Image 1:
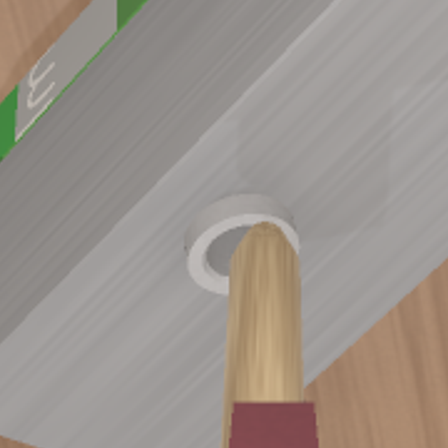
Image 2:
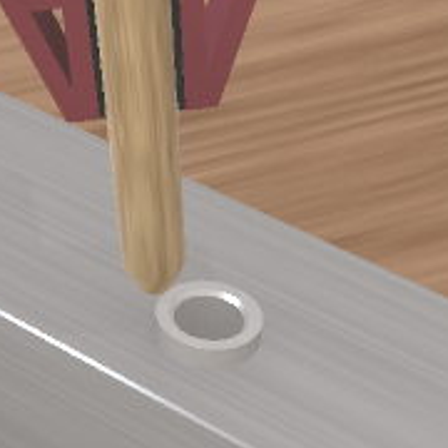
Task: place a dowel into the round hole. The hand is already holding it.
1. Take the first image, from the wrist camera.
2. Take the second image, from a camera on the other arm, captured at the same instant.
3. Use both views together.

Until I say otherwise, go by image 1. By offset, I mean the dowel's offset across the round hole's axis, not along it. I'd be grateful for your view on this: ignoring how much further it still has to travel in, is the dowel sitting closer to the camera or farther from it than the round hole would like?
closer
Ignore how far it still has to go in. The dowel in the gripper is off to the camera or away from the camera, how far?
To the camera, 5 mm.
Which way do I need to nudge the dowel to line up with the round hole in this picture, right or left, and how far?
Left, 2 mm
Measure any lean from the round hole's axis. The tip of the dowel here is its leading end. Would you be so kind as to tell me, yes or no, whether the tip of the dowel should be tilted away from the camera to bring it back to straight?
No
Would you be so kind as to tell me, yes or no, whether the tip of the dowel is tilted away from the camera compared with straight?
Yes
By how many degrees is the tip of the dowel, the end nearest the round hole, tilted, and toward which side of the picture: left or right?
9.6° to the right
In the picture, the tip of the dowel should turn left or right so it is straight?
left
